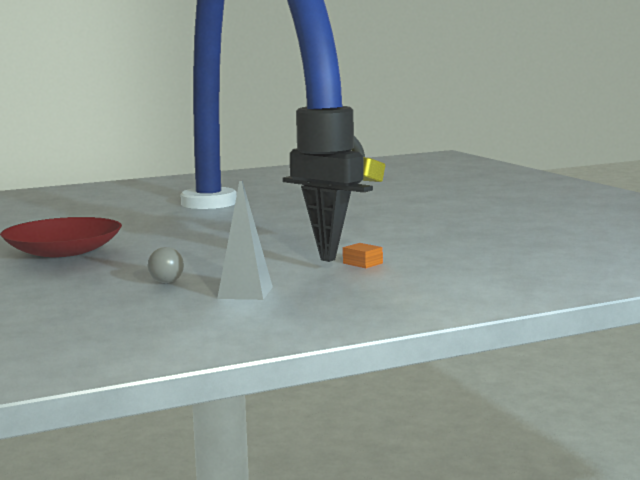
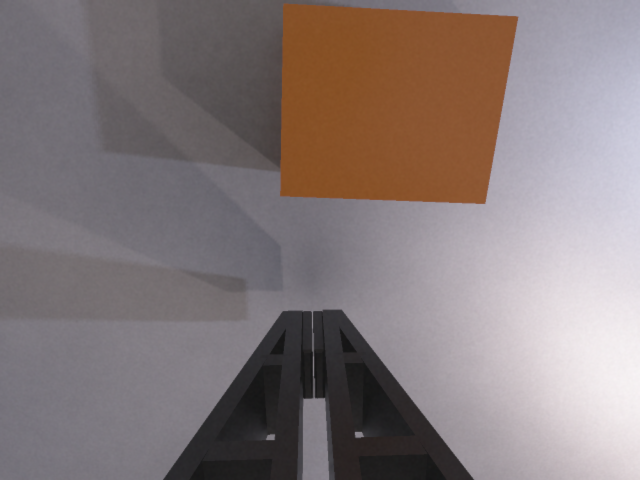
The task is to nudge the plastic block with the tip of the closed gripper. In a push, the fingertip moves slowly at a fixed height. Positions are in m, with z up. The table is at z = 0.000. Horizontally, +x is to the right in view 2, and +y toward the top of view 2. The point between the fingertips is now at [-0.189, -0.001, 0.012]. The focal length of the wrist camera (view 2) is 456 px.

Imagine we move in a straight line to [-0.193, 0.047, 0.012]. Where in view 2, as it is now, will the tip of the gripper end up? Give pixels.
[292, 108]

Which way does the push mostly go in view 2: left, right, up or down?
up

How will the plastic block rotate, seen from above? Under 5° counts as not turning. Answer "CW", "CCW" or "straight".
CW
